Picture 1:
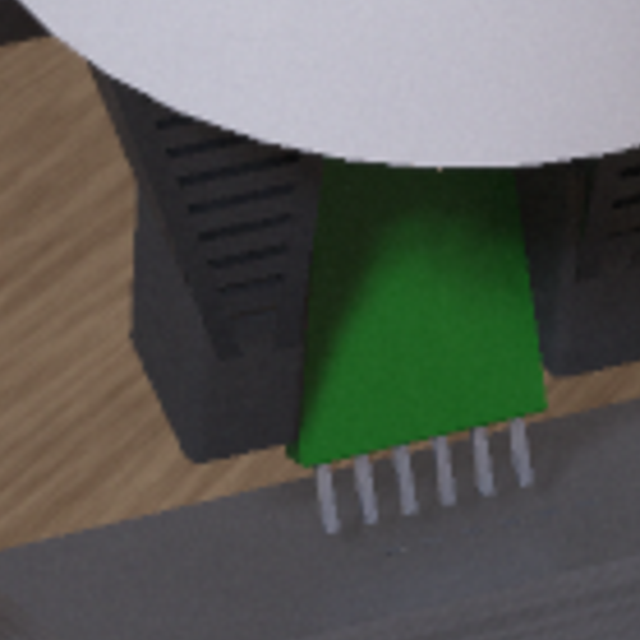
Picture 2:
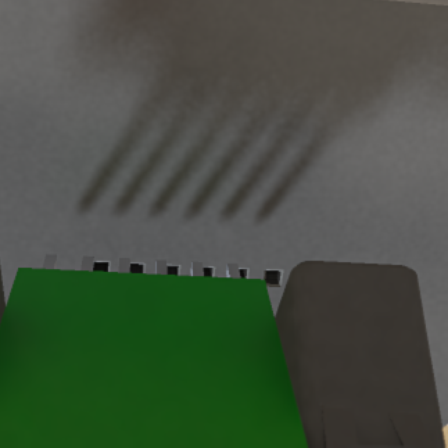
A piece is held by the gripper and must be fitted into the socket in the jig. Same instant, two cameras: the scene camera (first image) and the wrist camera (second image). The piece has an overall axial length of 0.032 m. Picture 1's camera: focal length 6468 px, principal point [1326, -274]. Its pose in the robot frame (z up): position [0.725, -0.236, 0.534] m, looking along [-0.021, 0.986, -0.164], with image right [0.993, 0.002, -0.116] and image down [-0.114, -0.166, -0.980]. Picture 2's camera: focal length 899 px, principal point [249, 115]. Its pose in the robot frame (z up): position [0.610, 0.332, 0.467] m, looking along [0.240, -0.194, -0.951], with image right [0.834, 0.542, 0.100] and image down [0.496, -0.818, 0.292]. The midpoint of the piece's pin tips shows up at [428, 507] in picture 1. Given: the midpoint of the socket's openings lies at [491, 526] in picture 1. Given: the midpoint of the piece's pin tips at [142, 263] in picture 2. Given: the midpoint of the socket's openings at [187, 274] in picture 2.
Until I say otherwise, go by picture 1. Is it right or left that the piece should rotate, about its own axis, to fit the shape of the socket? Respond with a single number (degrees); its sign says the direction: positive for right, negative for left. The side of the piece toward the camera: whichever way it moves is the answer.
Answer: 0.0
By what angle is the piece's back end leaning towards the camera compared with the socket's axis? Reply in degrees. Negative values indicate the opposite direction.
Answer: -0.5
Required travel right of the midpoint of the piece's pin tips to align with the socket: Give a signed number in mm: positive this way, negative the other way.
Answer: +5.0
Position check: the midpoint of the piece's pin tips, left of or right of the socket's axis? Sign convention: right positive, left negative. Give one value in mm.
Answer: -5.0
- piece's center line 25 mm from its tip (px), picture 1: [386, 221]
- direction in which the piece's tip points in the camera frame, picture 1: [0.12, 0.98, 0.16]
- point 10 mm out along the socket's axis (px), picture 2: [191, 324]
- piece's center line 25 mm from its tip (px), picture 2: [138, 419]
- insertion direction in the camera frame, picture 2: [-0.10, -0.29, 0.95]
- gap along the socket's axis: 2.4 mm
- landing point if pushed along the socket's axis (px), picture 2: [143, 253]
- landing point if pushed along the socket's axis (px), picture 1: [432, 534]
